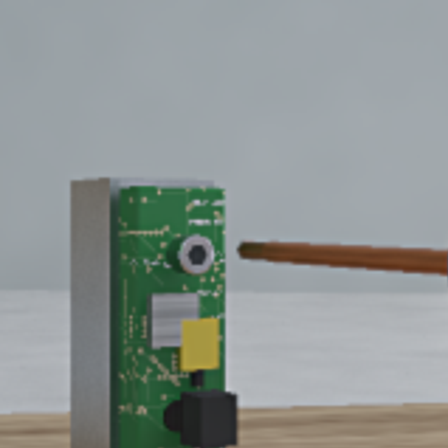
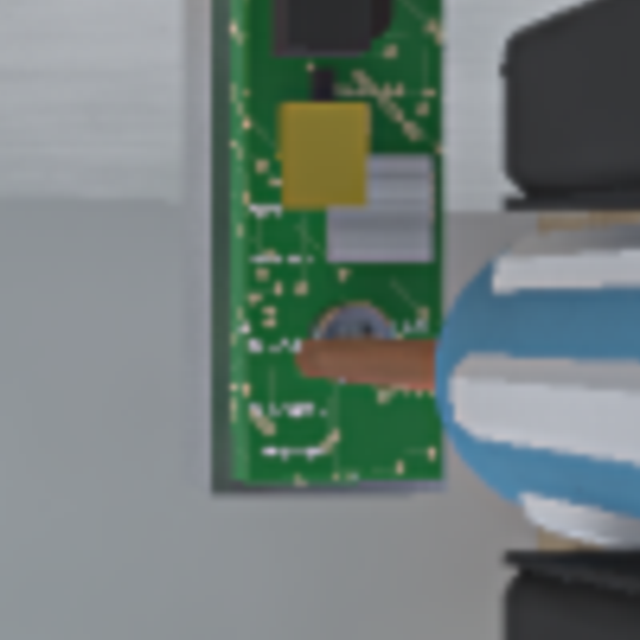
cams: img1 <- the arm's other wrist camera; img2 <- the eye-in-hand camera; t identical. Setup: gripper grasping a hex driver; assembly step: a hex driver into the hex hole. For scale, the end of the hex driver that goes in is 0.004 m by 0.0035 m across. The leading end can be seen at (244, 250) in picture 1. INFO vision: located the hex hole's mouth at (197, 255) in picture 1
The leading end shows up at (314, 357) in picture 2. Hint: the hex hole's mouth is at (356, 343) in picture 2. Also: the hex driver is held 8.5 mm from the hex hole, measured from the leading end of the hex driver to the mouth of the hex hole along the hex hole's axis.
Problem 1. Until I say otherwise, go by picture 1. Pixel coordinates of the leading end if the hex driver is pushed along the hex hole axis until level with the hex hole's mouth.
(223, 249)
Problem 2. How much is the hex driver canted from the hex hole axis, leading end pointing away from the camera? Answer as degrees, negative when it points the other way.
2
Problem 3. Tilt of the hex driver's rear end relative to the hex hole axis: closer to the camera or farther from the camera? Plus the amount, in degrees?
Closer, 2 degrees
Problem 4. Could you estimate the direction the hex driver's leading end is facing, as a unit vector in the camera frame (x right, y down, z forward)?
[-0.57, -0.02, 0.82]
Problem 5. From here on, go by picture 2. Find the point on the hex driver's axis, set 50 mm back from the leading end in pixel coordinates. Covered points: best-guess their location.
(467, 367)
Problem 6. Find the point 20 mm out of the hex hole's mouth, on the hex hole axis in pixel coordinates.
(403, 349)
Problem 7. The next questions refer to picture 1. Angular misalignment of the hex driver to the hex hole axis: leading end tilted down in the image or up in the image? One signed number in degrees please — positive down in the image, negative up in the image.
-1
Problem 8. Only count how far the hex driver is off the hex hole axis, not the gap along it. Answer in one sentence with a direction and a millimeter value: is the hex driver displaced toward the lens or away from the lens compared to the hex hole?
It is displaced 6 mm away from the lens.
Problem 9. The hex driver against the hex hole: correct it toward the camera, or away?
toward the camera
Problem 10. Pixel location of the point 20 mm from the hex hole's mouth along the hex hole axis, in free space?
(250, 257)
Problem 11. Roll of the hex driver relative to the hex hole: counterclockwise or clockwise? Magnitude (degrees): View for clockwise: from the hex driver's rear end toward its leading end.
Can't tell exactly from this view: probably between 9 degrees clockwise and 27 degrees counterclockwise. I'd look again from closer, or from another side.
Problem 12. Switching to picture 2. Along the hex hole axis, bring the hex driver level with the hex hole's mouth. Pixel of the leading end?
(297, 354)
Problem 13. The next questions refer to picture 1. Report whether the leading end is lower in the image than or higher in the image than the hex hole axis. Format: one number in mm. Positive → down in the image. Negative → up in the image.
-1
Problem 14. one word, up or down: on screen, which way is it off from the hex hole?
up
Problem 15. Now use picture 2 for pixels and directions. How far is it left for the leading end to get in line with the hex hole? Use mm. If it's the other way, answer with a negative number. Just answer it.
-6
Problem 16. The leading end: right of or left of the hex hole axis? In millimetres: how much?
Left, 6 mm
